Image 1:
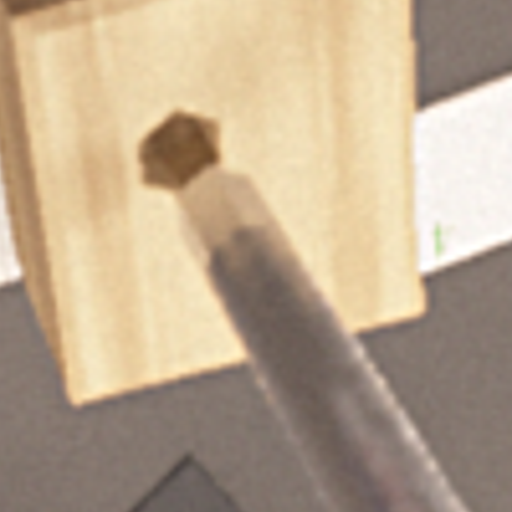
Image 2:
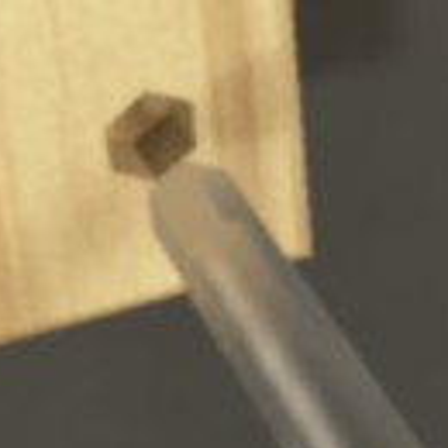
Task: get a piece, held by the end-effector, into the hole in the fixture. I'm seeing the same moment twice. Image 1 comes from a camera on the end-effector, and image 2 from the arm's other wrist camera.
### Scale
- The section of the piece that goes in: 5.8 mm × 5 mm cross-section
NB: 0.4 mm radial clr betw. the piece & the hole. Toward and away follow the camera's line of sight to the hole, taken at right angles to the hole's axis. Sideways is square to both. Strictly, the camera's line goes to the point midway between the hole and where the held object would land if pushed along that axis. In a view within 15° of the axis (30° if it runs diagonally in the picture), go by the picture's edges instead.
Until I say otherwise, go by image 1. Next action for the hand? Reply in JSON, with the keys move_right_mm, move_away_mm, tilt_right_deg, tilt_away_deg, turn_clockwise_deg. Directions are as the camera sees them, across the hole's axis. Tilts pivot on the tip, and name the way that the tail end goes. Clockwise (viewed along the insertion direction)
{"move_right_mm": -0.2, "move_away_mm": 0.2, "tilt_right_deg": 0, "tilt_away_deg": 0, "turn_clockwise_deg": 0}
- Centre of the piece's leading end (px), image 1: (212, 202)
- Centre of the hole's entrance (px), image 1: (180, 153)
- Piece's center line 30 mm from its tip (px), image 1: (340, 418)
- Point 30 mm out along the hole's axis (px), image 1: (294, 346)
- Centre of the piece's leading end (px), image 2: (187, 198)
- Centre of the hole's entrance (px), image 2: (151, 138)
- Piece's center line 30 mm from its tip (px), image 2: (334, 424)
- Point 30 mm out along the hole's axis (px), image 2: (284, 342)
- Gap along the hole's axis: 9.3 mm
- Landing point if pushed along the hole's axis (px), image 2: (150, 142)
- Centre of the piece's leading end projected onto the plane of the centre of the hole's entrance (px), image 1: (181, 149)
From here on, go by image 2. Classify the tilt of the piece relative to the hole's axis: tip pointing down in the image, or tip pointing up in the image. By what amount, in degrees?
Down, 0.2°
